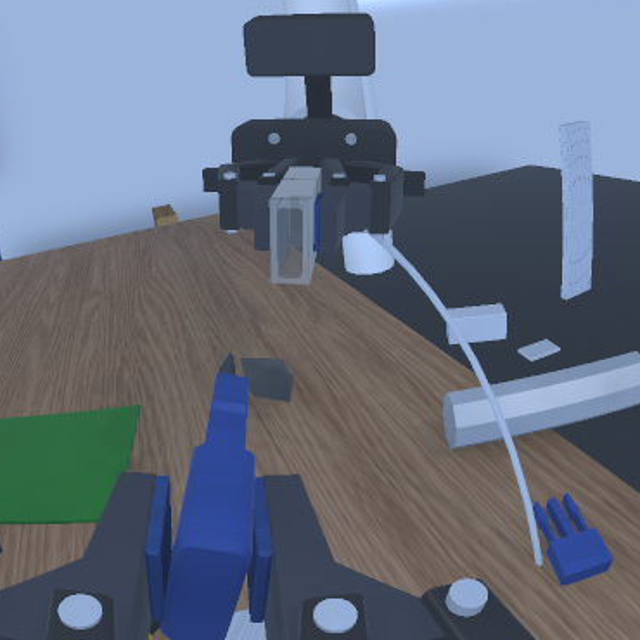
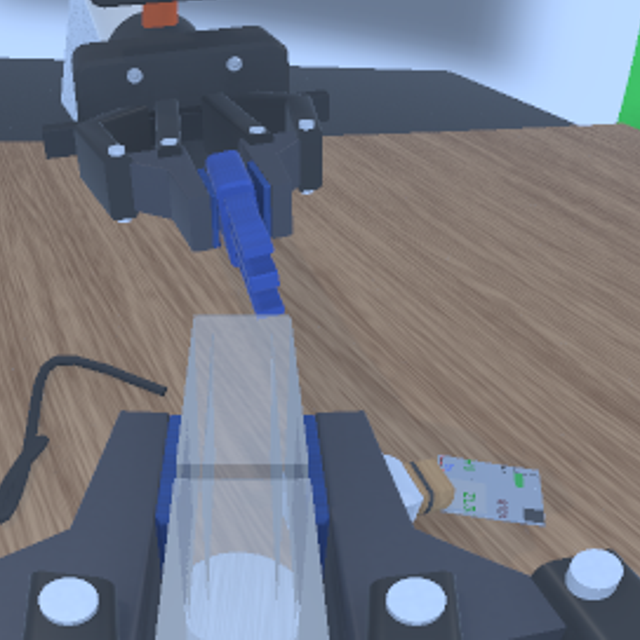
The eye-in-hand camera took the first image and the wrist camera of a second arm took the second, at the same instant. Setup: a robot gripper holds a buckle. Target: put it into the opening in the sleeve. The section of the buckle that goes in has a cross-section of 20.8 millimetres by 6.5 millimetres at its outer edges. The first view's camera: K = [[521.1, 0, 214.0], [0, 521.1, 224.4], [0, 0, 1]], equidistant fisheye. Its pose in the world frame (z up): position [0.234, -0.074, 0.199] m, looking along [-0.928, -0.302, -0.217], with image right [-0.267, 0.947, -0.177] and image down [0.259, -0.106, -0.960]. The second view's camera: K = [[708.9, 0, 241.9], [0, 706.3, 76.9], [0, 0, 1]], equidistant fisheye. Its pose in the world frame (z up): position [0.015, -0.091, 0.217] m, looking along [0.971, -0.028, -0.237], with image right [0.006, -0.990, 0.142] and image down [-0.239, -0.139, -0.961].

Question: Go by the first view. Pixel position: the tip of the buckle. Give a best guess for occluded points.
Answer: [225, 413]

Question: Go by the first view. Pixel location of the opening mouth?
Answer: [289, 244]

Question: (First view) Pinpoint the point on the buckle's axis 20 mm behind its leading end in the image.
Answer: [217, 475]

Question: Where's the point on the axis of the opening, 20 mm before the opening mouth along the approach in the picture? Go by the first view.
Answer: [279, 269]

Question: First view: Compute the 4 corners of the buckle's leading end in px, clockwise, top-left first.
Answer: [216, 372], [249, 377], [234, 451], [203, 446]

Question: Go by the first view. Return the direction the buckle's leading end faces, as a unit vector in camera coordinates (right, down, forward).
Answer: [0.08, -0.22, 0.97]

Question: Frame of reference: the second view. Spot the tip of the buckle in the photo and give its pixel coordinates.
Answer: [265, 283]

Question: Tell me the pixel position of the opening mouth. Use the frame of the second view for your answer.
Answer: [242, 396]

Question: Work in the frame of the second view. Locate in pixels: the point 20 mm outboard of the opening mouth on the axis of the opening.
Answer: [242, 320]

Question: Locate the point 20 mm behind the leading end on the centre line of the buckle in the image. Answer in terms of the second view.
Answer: [247, 239]

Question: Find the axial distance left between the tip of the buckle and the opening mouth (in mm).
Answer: 61.2 mm

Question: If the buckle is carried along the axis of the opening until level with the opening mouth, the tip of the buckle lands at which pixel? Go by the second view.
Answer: [277, 478]

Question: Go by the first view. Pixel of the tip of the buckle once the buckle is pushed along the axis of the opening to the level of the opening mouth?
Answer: [273, 290]

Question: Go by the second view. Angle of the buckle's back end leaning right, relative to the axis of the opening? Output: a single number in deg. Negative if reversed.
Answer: -10

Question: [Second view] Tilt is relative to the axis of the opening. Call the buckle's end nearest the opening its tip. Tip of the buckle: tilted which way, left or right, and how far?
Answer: 10° to the right

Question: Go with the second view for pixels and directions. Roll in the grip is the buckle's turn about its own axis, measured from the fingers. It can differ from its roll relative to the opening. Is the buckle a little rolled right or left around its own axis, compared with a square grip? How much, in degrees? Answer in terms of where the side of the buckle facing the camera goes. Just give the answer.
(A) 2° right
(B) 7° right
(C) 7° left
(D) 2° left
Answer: C

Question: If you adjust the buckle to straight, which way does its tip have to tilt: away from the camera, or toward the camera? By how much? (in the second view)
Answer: Toward the camera, 5 degrees

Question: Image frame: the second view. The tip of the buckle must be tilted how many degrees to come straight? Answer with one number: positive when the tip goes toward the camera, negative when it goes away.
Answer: +5°

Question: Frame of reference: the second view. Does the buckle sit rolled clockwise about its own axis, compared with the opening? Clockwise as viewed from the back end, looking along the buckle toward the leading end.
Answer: yes

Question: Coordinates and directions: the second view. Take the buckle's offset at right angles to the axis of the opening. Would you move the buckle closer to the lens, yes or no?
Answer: Yes

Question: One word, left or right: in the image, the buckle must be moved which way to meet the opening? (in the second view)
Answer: left

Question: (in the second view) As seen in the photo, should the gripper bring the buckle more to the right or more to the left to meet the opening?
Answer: It should bring it more to the left.
